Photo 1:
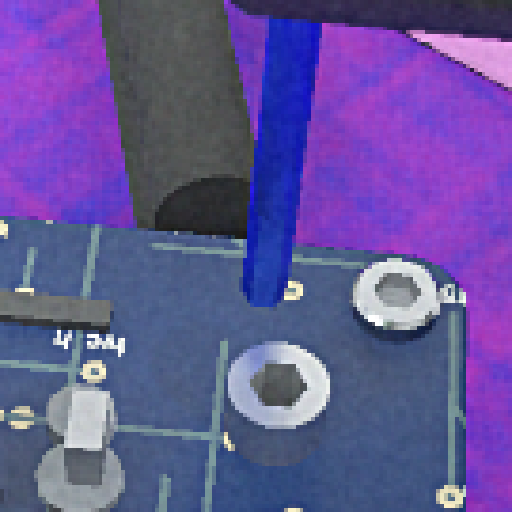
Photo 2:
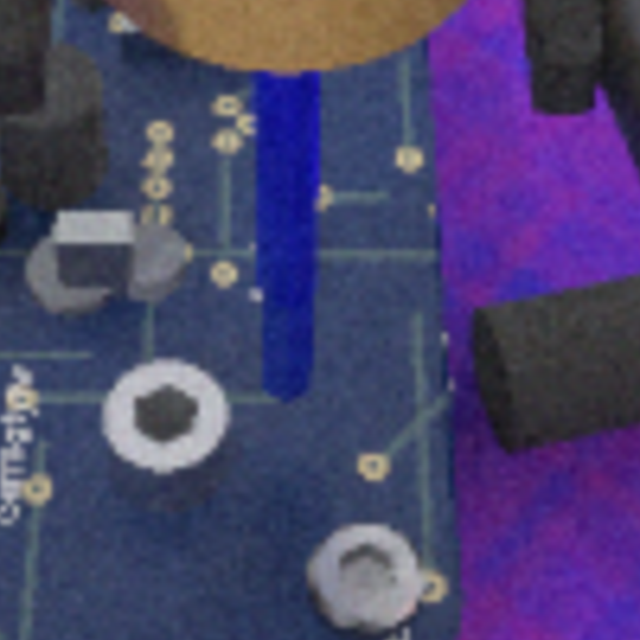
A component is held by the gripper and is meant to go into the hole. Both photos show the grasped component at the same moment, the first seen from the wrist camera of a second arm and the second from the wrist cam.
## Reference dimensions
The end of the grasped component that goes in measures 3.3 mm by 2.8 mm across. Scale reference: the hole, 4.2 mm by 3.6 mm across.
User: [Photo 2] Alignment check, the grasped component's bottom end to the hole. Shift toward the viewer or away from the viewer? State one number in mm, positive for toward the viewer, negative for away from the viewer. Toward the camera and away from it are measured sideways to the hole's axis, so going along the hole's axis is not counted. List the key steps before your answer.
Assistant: Photo 2: lower end at [286, 380], hole at [165, 414]
Photo 1: lower end at [263, 292], hole at [278, 384]
Let g be the gap along the axis, d the offset away from photo 2's camera, and s the offset to the right in photo 2
s ≈ 7.1 mm
In photo 2 it looks 1.3 mm out along the axis: 0.52 g + 0.85 d - 0.04 s = 1.3
In photo 1 it looks 6.3 mm out along the axis: 0.57 g - 0.06 d + 0.82 s = 6.3
Solving: g = 1.0 mm, d = 1.3 mm
Answer: 1.3
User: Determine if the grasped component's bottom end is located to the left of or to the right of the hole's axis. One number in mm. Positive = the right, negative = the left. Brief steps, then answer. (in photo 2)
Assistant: Lower end at [286, 380], hole at [165, 414]
Gap along the axis ≈ 1.0 mm
Pushed straight in, it lands at [286, 390]
Its miss has a component of 122.1 px to the right
Scale that way ≈ 17.28 px/mm
Offset = 122.1 / 17.28 = 7.1 mm
Answer: 7.1
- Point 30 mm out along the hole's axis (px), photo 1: [314, 81]
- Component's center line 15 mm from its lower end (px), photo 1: [280, 151]
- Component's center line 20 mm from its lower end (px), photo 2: [286, 171]
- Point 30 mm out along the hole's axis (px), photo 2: [141, 79]
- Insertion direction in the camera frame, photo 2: [0.00, 0.71, 0.70]
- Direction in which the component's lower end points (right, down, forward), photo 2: [0.00, 0.70, 0.71]
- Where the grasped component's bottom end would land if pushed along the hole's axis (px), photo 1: [262, 301]
